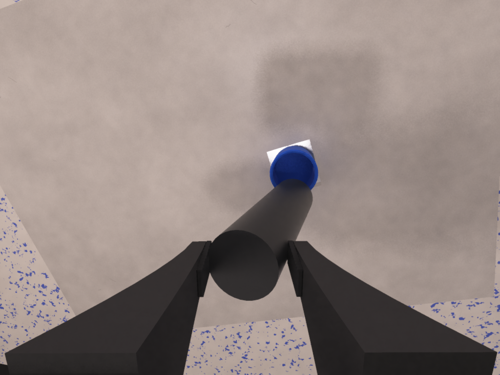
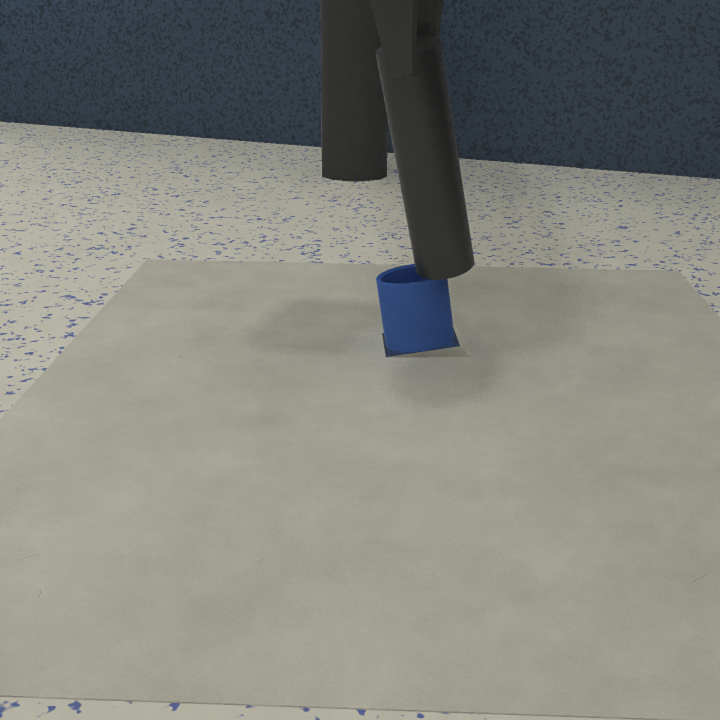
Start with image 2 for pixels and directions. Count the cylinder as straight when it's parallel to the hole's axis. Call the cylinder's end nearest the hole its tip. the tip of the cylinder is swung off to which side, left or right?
right
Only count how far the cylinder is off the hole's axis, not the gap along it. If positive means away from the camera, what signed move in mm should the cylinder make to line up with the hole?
+4 mm
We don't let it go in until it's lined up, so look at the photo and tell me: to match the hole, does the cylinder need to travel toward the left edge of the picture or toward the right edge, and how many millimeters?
Toward the left edge, 17 mm
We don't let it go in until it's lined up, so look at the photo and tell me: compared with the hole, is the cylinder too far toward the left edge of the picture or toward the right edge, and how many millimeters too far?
Toward the right edge, 17 mm
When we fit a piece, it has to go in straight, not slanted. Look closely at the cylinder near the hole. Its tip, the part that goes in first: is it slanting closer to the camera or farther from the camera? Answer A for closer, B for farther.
B
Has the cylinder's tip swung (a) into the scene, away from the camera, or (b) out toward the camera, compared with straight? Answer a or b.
a
